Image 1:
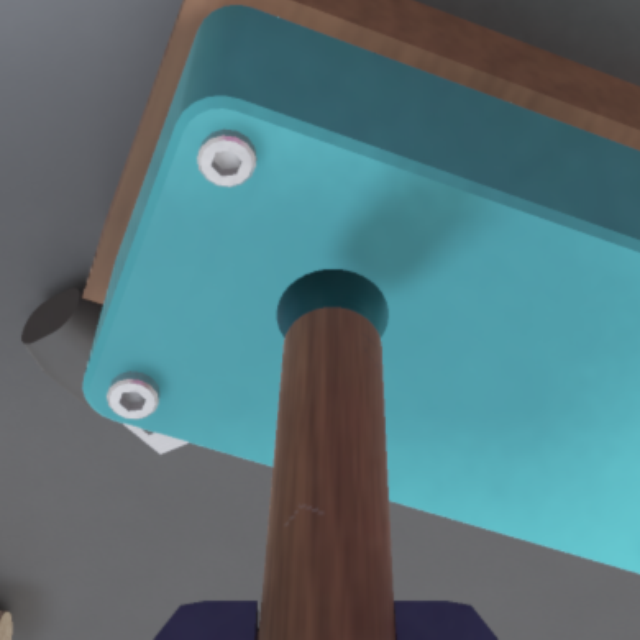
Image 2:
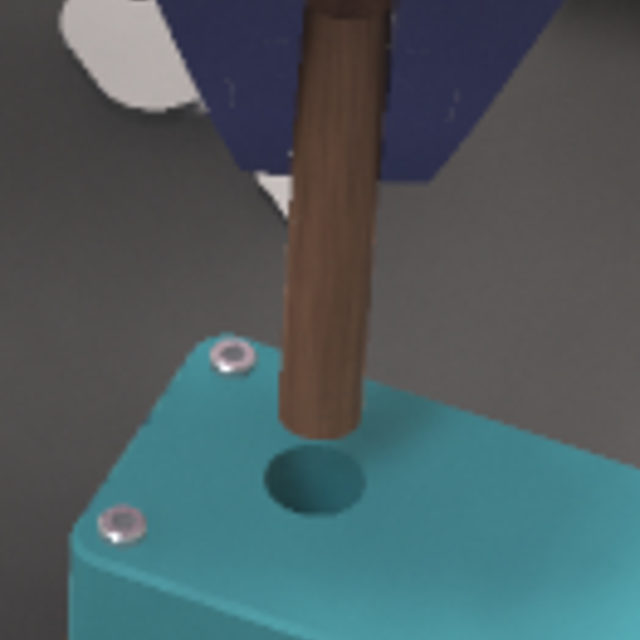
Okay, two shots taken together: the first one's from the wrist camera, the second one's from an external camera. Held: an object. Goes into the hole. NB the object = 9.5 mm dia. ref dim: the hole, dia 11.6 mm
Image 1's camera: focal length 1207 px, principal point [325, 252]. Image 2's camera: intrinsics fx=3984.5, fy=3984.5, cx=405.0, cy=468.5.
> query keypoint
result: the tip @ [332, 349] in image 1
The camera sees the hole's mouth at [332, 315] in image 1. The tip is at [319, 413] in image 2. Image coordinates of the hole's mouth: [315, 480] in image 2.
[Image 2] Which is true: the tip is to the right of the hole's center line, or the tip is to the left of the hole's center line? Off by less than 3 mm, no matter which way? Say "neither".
neither

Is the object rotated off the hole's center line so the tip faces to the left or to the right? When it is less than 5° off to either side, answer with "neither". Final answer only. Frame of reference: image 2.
neither

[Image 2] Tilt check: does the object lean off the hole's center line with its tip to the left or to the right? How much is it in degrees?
Right, 1°

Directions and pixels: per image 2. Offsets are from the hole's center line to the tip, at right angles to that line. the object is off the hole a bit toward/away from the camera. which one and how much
away, 2.0 mm

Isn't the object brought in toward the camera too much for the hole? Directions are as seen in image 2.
No

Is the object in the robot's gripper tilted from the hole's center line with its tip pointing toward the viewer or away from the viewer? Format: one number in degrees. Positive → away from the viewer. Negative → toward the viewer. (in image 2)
-4

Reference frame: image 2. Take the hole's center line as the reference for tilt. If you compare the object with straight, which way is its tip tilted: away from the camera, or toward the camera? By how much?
Toward the camera, 4 degrees
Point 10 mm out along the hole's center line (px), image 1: [333, 376]
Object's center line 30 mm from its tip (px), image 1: [328, 571]
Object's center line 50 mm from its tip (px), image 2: [344, 41]
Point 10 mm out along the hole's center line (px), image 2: [320, 416]
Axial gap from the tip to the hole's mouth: 8.5 mm
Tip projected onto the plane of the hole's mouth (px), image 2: [314, 467]
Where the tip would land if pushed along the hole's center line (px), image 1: [332, 299]

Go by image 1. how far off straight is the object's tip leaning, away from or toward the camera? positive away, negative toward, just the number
+4°
